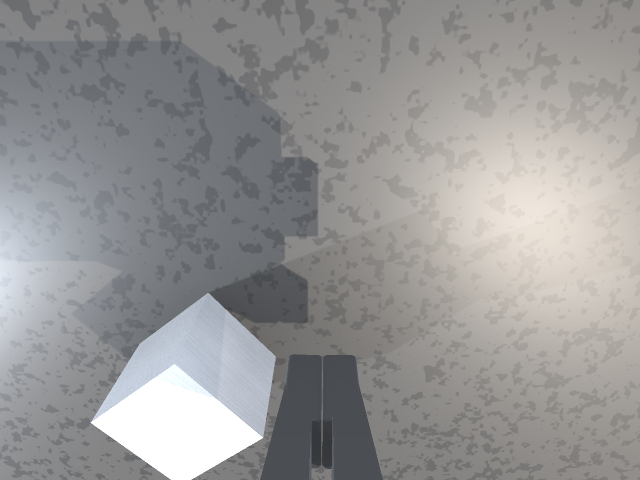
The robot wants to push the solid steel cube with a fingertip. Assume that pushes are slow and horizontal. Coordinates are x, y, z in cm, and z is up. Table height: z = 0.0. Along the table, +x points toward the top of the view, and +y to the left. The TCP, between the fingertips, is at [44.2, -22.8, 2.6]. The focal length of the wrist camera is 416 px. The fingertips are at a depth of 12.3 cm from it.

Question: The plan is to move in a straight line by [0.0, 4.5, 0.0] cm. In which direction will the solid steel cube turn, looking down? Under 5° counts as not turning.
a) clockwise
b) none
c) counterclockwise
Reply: c

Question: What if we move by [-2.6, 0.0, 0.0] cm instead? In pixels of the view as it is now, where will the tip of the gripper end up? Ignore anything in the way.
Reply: [322, 440]

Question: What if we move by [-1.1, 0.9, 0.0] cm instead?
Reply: [294, 405]
